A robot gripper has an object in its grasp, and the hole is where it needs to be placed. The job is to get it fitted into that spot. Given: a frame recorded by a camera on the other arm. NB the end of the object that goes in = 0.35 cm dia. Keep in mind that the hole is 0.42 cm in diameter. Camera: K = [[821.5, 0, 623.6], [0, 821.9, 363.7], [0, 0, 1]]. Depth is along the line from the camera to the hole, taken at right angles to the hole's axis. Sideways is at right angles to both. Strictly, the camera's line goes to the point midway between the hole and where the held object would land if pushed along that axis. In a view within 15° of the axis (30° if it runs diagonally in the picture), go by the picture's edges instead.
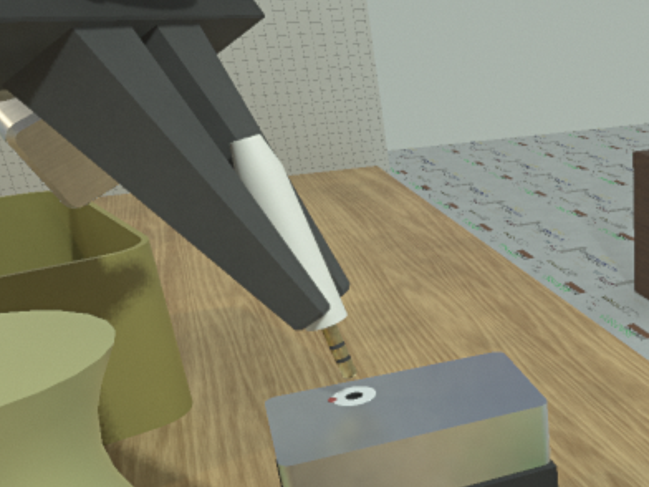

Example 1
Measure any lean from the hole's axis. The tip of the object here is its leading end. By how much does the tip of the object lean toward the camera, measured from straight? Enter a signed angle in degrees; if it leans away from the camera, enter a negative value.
7°

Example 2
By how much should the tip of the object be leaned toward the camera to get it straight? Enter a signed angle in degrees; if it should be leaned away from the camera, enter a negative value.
-7°

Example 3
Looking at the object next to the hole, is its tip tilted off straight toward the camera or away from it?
Its tip is tilted off toward the camera.

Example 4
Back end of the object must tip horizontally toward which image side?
Right

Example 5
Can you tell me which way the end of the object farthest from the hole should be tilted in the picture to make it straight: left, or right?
Right
